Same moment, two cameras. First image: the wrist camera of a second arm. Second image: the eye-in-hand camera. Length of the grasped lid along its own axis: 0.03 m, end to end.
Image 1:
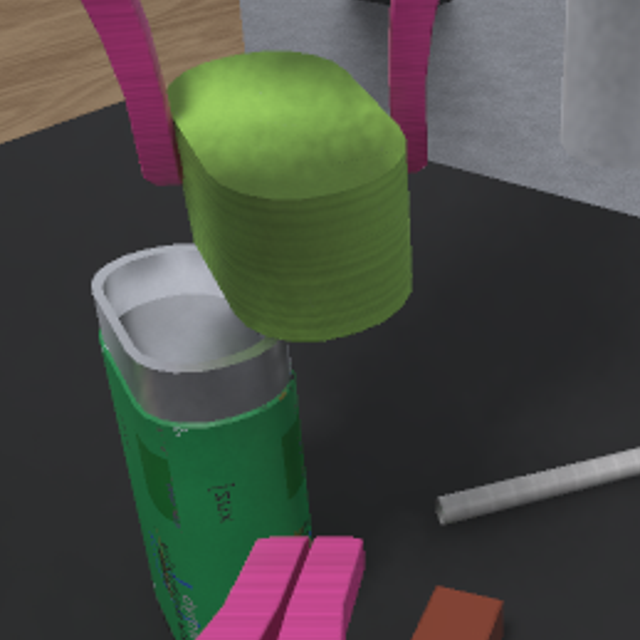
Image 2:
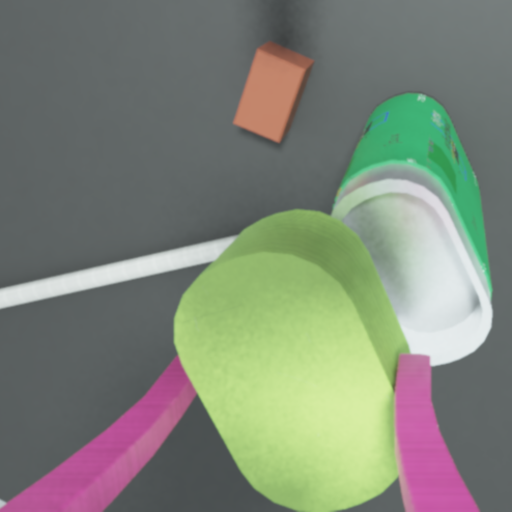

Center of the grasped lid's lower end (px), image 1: (299, 254)
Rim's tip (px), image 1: (186, 301)
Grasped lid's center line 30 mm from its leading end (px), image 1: (282, 118)
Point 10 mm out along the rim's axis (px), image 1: (178, 255)
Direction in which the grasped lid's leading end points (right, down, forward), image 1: [-0.03, 0.76, 0.65]
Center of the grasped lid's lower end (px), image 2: (320, 323)
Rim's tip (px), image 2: (411, 278)
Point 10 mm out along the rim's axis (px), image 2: (409, 300)
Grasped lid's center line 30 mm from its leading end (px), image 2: (295, 389)
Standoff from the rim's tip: 3.9 mm
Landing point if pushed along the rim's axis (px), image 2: (323, 315)
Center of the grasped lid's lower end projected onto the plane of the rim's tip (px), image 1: (301, 271)
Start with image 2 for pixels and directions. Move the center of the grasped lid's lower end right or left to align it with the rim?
Right
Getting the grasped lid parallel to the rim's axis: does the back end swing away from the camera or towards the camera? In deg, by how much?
Away, 7.9 degrees
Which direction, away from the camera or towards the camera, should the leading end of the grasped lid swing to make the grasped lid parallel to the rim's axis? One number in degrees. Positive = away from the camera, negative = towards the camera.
-7.9
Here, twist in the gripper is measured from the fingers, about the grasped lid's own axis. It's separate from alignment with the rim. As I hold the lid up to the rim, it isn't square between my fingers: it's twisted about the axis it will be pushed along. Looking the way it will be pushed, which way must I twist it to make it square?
Clockwise
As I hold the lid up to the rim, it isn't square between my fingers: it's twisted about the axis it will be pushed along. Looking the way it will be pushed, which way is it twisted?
Counterclockwise
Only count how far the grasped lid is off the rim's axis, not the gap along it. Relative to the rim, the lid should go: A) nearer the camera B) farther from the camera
A
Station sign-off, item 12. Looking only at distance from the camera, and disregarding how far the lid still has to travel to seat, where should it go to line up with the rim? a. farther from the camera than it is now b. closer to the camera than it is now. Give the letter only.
b
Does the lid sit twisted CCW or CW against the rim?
It sits twisted 2.6° CW.
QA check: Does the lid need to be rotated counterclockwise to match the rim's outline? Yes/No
Yes
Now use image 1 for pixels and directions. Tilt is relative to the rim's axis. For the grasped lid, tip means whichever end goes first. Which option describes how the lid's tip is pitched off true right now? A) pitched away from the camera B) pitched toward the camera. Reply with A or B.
A
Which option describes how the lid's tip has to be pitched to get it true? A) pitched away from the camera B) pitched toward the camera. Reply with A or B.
B
